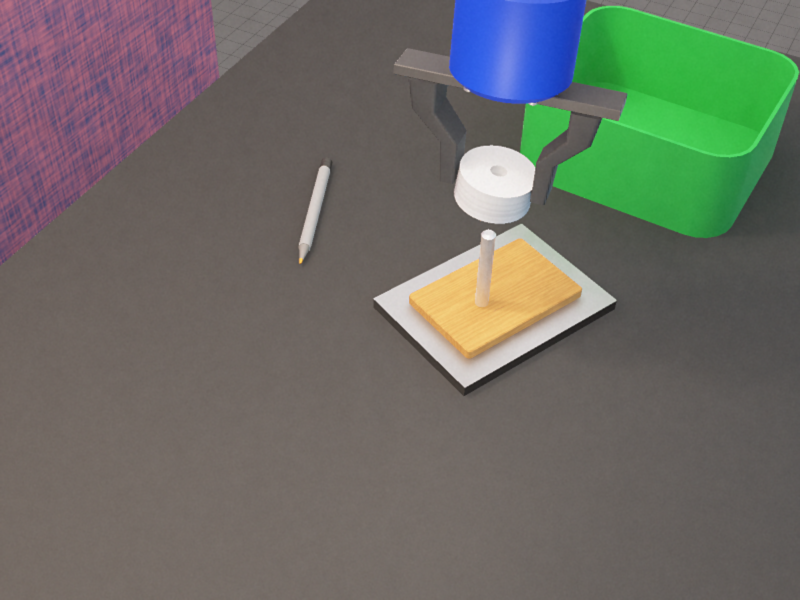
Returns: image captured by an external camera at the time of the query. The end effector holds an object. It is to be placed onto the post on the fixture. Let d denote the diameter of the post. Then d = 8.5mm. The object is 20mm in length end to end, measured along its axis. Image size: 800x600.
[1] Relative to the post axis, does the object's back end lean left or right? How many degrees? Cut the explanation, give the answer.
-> right, 6°

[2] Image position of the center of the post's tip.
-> (488,232)

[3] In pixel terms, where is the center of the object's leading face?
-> (492,197)

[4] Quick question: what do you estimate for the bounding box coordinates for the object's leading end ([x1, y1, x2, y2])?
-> [454, 172, 529, 223]

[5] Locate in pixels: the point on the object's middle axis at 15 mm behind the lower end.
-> (497,177)

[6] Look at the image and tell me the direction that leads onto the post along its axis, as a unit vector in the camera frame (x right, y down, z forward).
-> [-0.02, 0.71, 0.70]

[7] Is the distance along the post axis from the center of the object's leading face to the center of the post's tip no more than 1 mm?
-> no

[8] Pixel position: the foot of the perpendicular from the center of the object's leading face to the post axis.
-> (492,196)

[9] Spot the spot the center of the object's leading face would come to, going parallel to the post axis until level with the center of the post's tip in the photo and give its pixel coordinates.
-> (488,233)

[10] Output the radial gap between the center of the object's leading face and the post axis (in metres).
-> 0.0009 m
